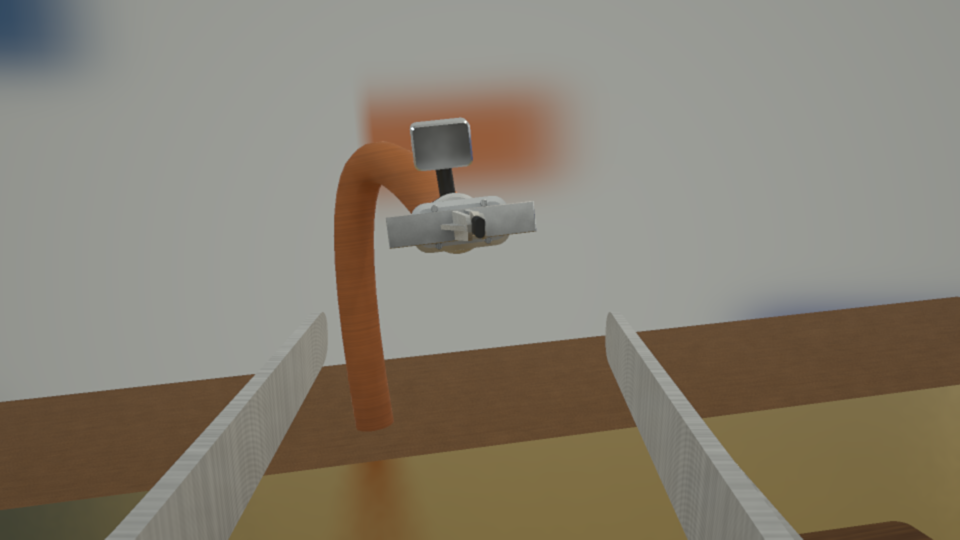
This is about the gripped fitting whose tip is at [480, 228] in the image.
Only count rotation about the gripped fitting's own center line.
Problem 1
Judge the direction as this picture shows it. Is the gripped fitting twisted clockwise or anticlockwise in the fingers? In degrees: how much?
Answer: Clockwise, 7 degrees
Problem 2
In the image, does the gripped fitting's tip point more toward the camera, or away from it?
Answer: Toward
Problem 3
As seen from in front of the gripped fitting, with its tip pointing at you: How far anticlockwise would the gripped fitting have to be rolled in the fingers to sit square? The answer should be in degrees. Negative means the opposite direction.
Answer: +7
